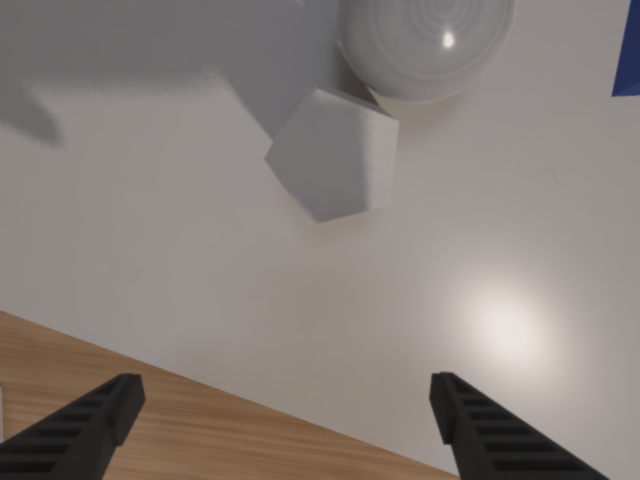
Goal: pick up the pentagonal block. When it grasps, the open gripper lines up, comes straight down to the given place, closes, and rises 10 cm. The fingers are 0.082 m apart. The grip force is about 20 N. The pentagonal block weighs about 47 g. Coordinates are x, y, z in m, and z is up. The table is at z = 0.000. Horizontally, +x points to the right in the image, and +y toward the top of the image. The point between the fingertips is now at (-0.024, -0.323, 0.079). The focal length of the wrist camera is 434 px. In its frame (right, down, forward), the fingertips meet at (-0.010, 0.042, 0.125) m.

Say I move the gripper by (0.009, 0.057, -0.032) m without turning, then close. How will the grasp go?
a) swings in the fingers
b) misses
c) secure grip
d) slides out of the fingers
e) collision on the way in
b

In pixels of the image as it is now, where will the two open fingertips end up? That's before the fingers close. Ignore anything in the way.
(183, 166) and (452, 164)

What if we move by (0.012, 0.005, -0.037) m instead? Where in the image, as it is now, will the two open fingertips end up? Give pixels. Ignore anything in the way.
(213, 304) and (439, 303)

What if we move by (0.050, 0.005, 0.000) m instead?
(317, 372) and (607, 371)

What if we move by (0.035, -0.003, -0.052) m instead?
(280, 301) and (485, 300)

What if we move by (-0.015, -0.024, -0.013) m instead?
(125, 415) and (368, 414)

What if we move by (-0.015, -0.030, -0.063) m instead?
(172, 340) and (355, 339)

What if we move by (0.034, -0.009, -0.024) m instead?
(272, 358) and (508, 357)

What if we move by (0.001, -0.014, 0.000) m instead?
(154, 424) and (427, 423)
